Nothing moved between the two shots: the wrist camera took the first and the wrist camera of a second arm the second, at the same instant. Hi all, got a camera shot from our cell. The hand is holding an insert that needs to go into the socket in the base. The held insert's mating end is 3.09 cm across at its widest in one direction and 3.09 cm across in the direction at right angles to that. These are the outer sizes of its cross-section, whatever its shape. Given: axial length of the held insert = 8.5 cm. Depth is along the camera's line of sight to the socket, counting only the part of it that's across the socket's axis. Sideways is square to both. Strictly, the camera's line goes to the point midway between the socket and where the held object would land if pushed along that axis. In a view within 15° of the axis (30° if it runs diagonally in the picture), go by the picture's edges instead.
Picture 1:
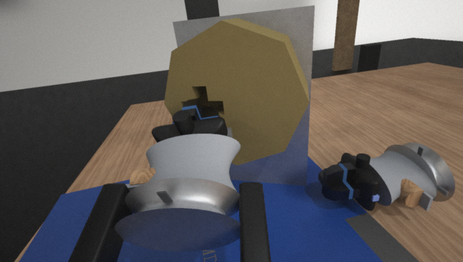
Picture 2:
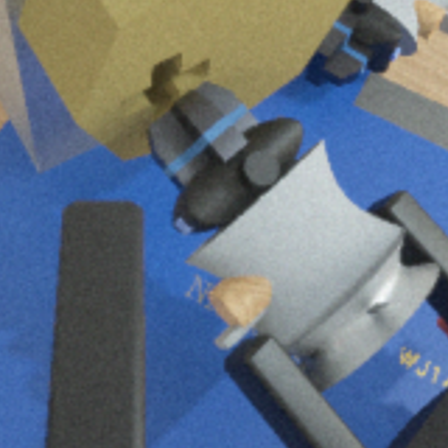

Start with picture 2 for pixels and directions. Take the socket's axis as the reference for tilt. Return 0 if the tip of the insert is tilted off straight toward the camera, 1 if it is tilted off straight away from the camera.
0

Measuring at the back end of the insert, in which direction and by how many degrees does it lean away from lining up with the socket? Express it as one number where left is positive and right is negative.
-5.6°
